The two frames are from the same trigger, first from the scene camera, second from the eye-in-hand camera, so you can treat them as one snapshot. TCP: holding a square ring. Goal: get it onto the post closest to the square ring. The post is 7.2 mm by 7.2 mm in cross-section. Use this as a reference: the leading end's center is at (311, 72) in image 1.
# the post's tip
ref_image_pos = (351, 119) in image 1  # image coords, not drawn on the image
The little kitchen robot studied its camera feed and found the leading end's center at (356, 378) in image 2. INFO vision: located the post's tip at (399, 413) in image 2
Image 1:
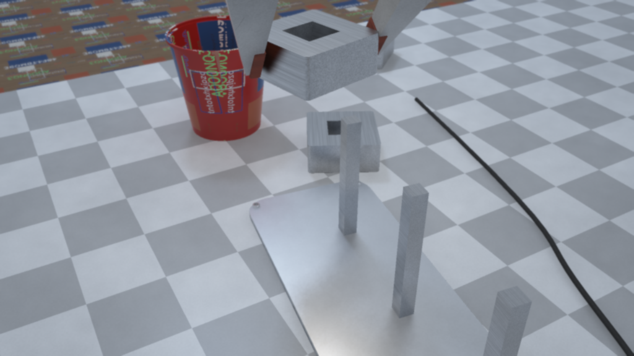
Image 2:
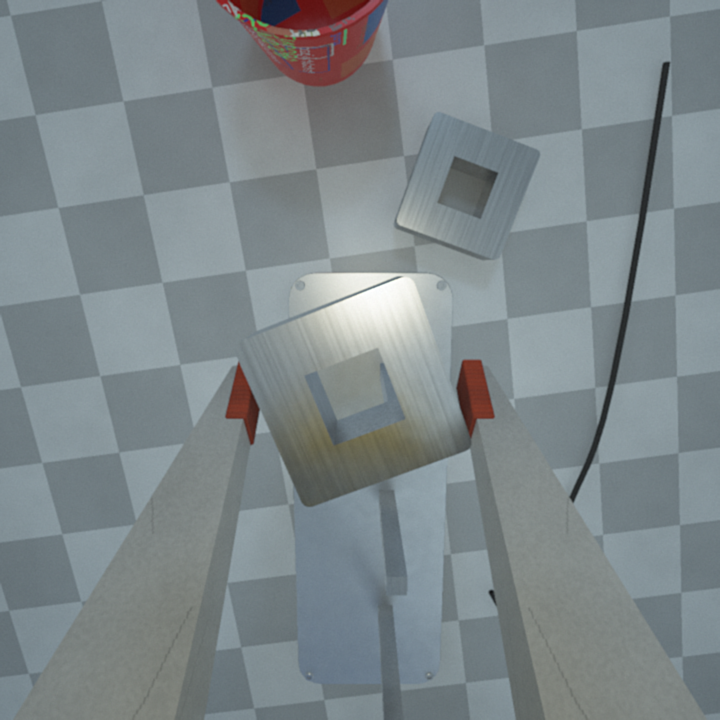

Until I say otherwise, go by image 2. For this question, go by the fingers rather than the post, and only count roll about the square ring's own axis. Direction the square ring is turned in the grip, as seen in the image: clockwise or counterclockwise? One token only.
counterclockwise

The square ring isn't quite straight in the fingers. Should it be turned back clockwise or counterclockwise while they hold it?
It should be turned back clockwise, 21 degrees.
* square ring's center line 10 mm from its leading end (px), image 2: (355, 387)
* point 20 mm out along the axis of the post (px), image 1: (352, 80)
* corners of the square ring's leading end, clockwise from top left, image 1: (244, 71), (314, 47), (378, 73), (307, 102)
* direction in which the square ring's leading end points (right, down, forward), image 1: [0.00, 0.83, 0.55]
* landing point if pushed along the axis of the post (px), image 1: (311, 109)
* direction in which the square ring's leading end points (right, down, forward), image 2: [0.00, -0.19, 0.98]

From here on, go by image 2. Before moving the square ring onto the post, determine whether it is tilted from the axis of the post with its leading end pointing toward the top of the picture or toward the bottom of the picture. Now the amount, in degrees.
0°
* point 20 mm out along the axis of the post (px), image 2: (405, 435)
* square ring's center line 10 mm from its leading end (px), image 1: (311, 51)

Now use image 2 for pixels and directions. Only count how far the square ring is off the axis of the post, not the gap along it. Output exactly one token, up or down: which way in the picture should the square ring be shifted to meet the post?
down

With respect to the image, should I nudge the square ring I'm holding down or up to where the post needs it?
down
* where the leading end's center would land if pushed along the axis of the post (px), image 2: (356, 364)

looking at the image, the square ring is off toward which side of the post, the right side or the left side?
the left side

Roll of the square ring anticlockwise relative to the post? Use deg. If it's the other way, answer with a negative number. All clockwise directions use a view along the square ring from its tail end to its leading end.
21

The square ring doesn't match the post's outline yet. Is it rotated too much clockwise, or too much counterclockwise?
It's rotated too much counterclockwise.

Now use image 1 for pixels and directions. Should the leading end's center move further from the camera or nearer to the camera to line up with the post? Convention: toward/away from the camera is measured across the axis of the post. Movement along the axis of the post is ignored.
nearer

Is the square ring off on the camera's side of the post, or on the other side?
the other side
